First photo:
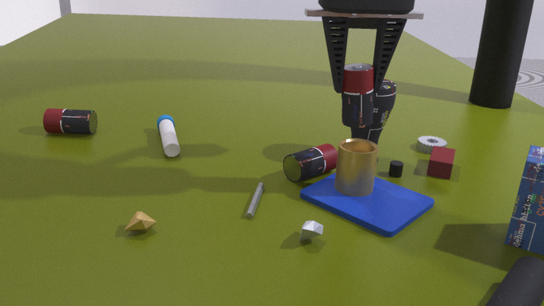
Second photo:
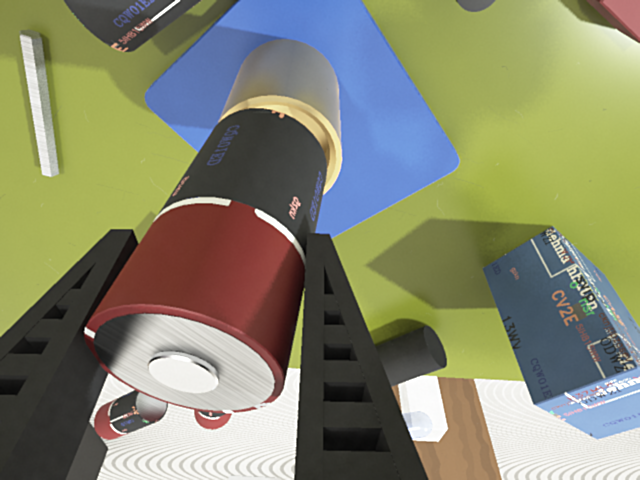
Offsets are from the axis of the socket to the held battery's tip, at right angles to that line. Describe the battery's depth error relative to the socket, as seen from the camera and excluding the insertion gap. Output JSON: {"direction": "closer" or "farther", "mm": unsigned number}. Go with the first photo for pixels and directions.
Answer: {"direction": "farther", "mm": 11}

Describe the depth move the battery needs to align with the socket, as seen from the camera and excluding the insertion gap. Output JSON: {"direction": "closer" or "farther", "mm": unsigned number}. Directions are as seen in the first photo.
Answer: {"direction": "closer", "mm": 11}

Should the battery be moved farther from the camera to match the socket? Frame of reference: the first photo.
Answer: No

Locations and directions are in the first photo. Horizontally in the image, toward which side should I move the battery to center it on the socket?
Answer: The right.

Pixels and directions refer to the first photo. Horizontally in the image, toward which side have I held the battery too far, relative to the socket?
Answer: The left.

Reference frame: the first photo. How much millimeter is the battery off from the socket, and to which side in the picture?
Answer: 4 mm to the left

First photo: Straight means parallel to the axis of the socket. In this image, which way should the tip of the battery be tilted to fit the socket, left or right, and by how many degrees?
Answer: Left, 6 degrees

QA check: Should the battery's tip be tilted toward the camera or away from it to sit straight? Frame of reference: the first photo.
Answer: The tip should be tilted 2° toward the camera.
